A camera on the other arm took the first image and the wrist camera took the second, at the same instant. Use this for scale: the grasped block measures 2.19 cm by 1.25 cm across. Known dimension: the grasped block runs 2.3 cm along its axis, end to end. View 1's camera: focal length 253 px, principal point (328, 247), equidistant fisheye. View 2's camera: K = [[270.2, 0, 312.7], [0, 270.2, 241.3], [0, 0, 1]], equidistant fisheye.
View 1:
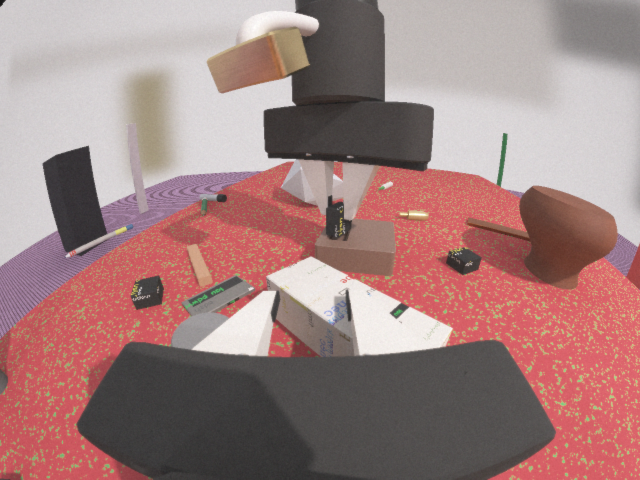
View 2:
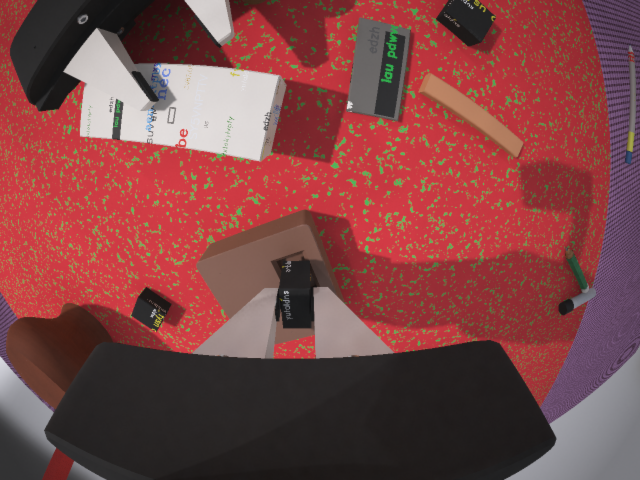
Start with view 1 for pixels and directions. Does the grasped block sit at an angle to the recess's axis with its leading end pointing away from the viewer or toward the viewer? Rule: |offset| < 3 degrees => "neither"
neither
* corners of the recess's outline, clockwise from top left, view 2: (275, 263), (302, 254), (318, 291), (293, 298)
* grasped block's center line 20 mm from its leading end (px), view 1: (339, 209)
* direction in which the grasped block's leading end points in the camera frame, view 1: [0.00, 0.89, 0.45]
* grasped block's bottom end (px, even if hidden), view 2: (297, 279)
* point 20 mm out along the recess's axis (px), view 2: (296, 303)
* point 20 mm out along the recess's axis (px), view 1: (339, 211)
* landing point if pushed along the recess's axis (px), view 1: (339, 233)
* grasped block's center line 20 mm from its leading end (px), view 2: (296, 305)
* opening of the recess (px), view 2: (297, 278)
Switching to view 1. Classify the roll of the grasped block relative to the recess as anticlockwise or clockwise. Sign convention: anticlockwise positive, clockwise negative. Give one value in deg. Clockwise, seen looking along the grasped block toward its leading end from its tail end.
-18.8
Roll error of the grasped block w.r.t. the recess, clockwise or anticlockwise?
clockwise
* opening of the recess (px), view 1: (339, 233)
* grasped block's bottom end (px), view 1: (339, 231)
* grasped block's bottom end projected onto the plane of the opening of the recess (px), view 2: (297, 278)
